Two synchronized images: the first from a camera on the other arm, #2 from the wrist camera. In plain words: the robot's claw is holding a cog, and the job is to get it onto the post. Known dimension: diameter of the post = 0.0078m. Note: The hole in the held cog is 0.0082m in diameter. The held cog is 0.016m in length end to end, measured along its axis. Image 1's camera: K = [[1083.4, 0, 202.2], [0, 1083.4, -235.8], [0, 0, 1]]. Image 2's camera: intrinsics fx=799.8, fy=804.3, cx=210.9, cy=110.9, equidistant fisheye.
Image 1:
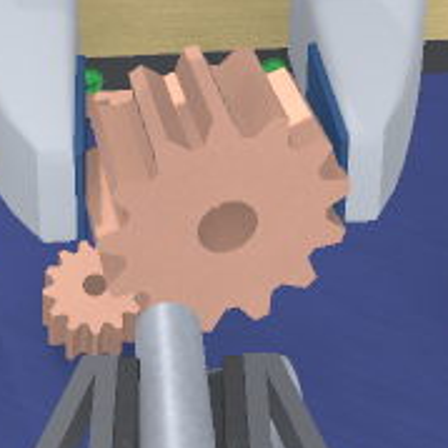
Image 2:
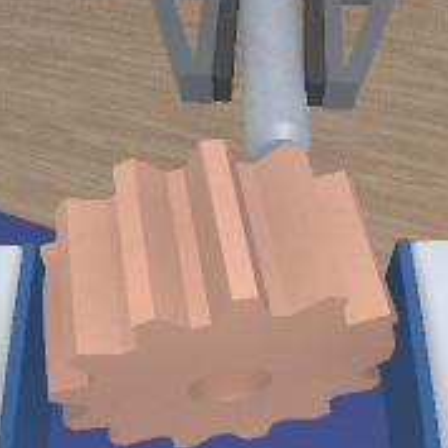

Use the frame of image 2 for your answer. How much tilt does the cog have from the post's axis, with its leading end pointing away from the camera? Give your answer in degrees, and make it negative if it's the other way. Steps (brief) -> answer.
If it were straight, the cog would be seen about 58° from end-on
It's seen about 58° from end-on
Its tail end leans 58 - 58 = 0°
Final answer: 0

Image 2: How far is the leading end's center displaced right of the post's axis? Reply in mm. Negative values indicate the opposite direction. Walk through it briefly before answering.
Leading end at (203, 246), post at (279, 152)
Gap along the axis ≈ 13.3 mm
Pushed straight on, it lands at (203, 148)
Its miss has a component of 75.3 px left
Scale that way ≈ 8.56 px/mm
Offset = 75.3 / 8.56 = 8.8 mm
Final answer: -8.8

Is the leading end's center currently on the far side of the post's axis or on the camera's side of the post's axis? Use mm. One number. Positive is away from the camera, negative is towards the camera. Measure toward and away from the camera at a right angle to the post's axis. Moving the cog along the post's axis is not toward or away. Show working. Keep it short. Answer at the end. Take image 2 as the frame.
Image 2: leading end at (203, 246), post at (279, 152)
Image 1: leading end at (227, 227), post at (167, 319)
Let g be the gap along the axis, d the offset away from image 2's camera, and s the offset to the right in image 2
s ≈ -8.8 mm
In image 2 it looks 9.2 mm out along the axis: 0.79 g + 0.62 d + 0.04 s = 9.2
In image 1 it looks 9.9 mm out along the axis: 0.72 g - 0.69 d + 0.07 s = 9.9
Solving: g = 13.2 mm, d = -1.4 mm
Final answer: -1.4

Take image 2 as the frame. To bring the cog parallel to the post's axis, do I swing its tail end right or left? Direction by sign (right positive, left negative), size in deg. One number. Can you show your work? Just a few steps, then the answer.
Leading end at (203, 246)
10 mm back along its center line: (219, 329)
If it were straight, that would be at (203, 331)
The difference has a component of 15.9 px right
At about 10.05 px/mm, that's 15.9 / 10.05 = 1.6 mm
Its tail end leans asin(1.6 / 10) = 9° that way, so its leading end points left
Final answer: -9
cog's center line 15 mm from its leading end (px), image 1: (198, 152)
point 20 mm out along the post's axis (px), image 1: (157, 202)
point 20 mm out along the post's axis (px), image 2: (289, 305)
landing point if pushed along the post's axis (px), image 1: (241, 307)
